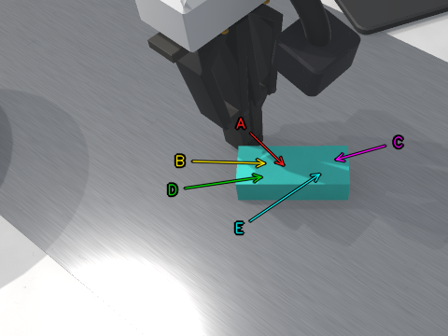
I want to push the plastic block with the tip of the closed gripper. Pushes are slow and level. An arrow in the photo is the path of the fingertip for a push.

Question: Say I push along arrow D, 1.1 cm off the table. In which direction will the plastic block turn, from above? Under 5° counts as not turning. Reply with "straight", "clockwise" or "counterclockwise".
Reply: straight
